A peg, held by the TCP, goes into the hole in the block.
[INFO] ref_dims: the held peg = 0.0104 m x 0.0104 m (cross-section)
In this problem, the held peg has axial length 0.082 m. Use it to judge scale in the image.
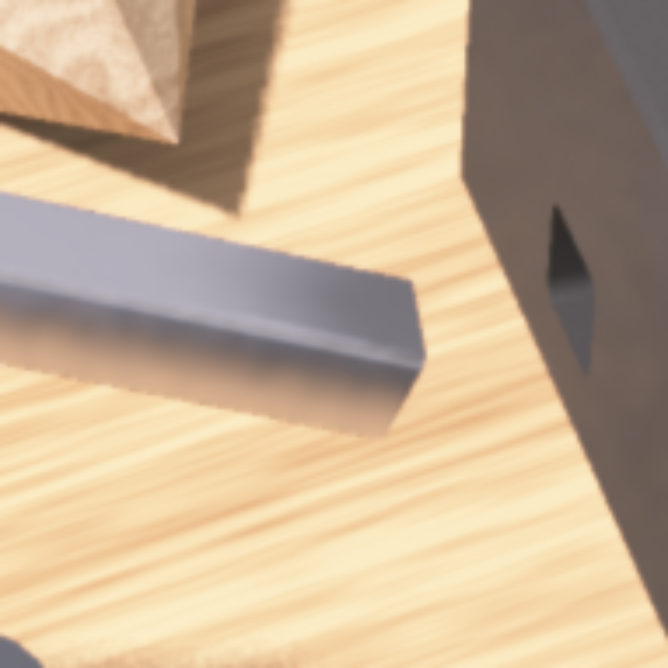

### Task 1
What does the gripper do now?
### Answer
Swing the peg's tail end 21 degrees toward the bottom of the picture and 10 degrees further from the camera, pivoting on its tip. Move the peg 0.29 cm toward the top of the picture and 0.22 cm further from the camera. Then slide it straight in.
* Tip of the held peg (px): (395, 359)
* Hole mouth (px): (570, 289)
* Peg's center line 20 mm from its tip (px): (169, 312)
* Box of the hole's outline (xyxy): [546, 195, 596, 384]
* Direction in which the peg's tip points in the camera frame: [0.90, 0.22, 0.38]
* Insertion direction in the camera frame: [0.95, -0.16, 0.28]
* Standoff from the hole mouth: 1.65 cm
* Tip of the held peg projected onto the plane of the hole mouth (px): (584, 322)
